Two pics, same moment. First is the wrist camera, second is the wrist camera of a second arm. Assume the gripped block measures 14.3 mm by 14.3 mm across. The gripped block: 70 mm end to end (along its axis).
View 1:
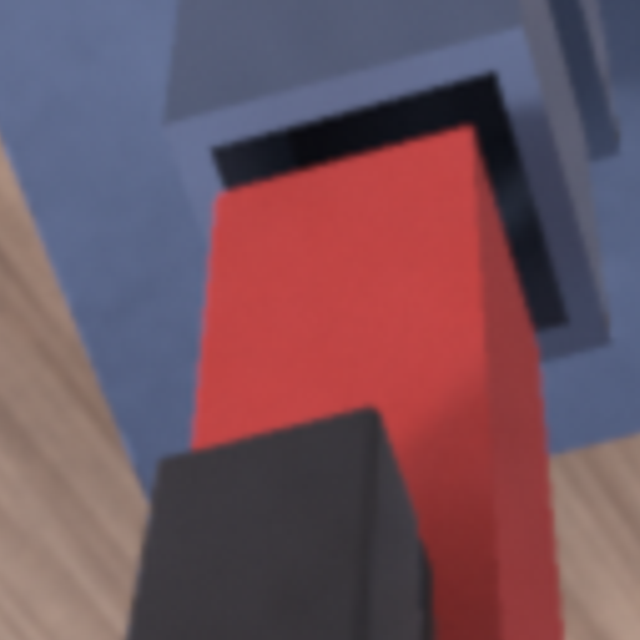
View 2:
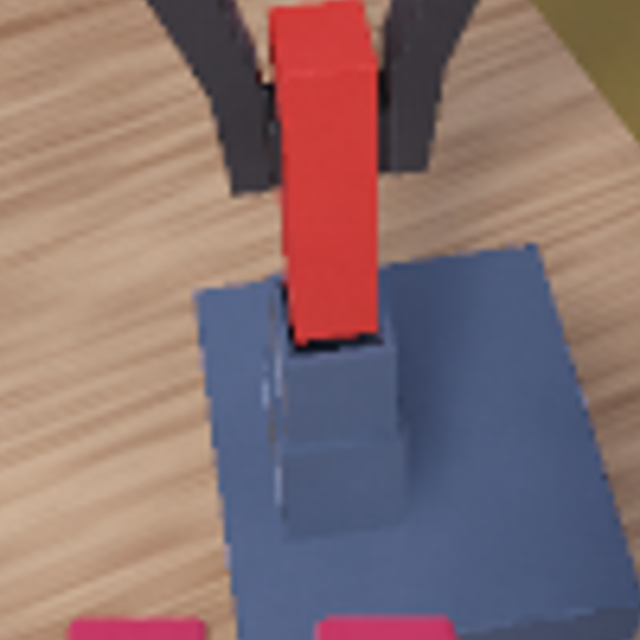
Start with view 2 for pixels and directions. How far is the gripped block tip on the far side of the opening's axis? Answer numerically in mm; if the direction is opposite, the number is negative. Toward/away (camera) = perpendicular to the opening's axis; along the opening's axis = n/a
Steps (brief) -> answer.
View 2: tip at [330, 304], opening at [330, 312]
View 1: tip at [380, 271], opening at [393, 237]
Let g be the gap along the axis, d the offset away from view 2's camera, and s the offset to the right in view 2
s ≈ 0.0 mm
In view 2 it looks 1.4 mm out along the axis: 0.56 g + 0.83 d = 1.4
In view 1 it looks -0.7 mm across the axis (right is positive): 0.99 d + 0.14 s = -0.7
Solving: g = 3.5 mm, d = -0.7 mm
So: -0.7
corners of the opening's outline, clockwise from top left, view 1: [209, 148], [495, 70], [569, 323], [297, 393]
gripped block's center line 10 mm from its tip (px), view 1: [380, 362]
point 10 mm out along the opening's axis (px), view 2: [329, 280]
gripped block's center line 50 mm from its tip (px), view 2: [324, 122]
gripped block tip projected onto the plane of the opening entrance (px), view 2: [330, 316]
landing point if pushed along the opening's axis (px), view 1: [379, 239]
